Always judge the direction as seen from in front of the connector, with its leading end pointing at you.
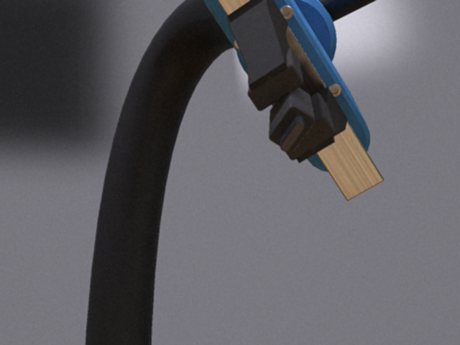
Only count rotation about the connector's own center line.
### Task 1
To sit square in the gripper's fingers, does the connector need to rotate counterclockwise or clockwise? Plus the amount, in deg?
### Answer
23° clockwise
